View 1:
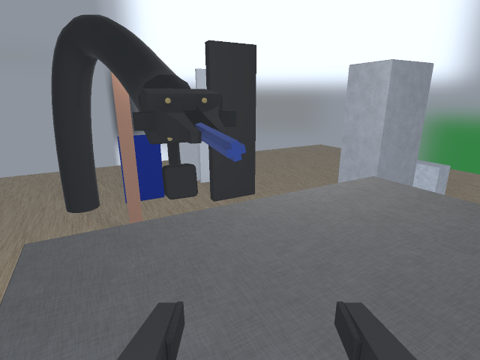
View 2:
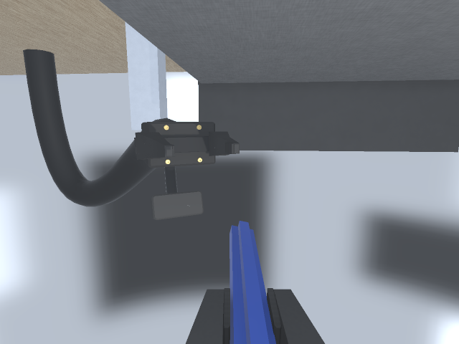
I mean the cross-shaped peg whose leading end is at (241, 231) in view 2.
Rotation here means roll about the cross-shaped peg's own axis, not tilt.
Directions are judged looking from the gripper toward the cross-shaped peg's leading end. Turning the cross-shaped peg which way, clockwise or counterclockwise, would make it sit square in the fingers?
Counterclockwise
